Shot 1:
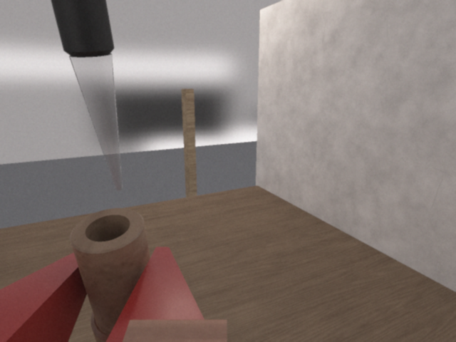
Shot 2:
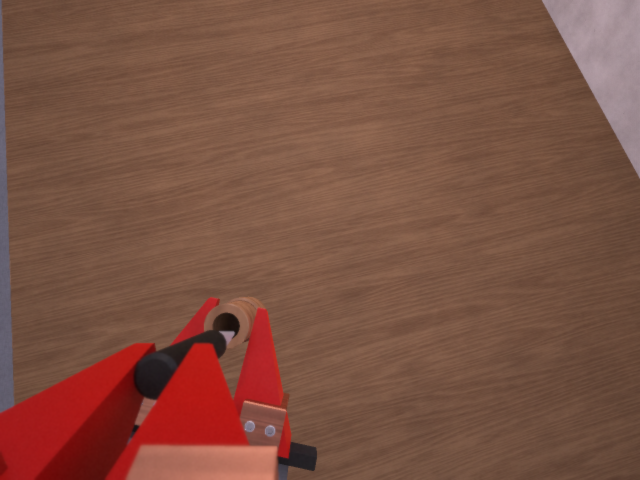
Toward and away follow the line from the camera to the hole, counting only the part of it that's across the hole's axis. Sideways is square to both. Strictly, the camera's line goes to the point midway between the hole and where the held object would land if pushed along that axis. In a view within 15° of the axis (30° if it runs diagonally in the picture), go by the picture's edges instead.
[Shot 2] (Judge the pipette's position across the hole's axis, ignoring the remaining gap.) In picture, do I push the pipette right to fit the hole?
No
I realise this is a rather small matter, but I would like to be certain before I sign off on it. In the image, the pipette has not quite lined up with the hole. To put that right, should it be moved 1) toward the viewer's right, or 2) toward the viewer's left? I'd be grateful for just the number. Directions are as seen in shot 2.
2
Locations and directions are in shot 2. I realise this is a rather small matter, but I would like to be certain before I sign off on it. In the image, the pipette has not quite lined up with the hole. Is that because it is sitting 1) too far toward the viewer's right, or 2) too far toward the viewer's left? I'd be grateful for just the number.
1
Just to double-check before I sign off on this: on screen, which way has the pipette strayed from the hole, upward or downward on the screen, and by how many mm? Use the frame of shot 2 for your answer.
Downward, 1 mm
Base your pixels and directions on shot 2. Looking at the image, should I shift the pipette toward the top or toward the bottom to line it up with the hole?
Shift it toward the top of the image.
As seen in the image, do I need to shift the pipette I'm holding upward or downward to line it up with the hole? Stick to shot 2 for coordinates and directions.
upward
